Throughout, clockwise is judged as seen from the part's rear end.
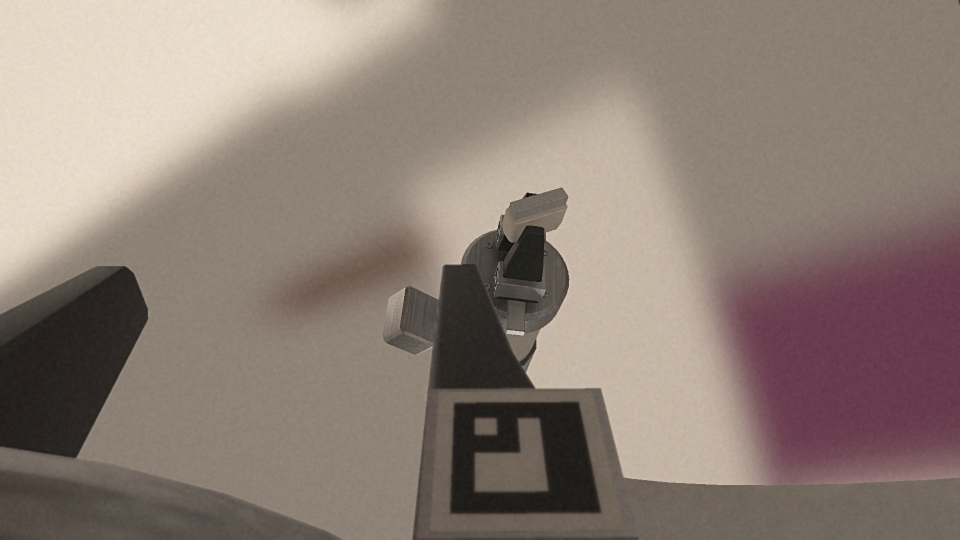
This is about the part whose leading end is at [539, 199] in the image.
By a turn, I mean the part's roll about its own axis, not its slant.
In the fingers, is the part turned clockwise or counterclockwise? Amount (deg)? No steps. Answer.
29° clockwise
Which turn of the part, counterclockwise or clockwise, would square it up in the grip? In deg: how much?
29° counterclockwise
